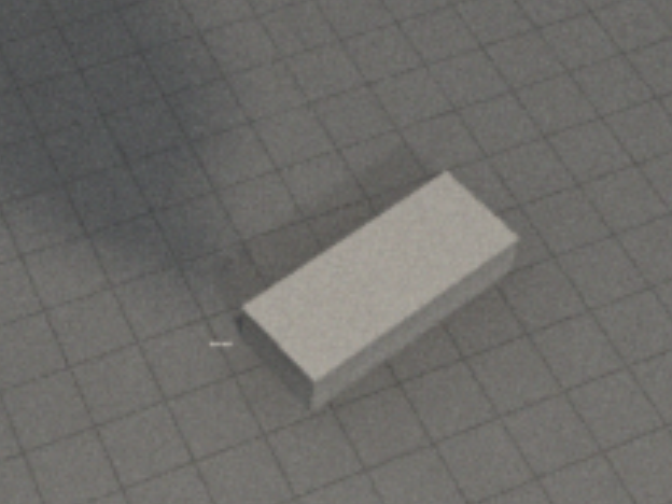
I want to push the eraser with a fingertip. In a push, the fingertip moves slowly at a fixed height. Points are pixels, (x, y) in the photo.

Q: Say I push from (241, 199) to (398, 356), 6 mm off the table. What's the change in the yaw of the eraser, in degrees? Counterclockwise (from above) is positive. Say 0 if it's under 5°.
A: 42
